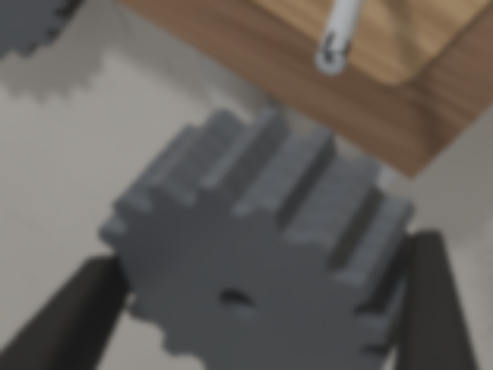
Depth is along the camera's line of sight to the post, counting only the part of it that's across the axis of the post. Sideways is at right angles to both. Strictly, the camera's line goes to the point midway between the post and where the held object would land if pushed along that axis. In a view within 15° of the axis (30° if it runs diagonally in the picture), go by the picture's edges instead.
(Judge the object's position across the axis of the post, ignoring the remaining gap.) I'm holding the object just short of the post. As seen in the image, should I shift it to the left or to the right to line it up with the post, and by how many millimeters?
To the left, 2.1 mm
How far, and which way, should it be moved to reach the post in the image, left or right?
2.1 mm left
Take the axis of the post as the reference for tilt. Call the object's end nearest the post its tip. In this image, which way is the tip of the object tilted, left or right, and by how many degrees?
Right, 16 degrees
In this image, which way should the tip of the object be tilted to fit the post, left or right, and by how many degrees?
Left, 16 degrees
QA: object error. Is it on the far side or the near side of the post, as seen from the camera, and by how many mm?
Near side, 1.5 mm
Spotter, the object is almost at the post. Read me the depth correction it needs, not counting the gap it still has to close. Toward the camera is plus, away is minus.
-1.5 mm
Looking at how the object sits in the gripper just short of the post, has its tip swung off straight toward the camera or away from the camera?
Its tip has swung 8° toward the camera.
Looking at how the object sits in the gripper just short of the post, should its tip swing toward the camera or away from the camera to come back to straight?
Its tip should swing 8° away from the camera.
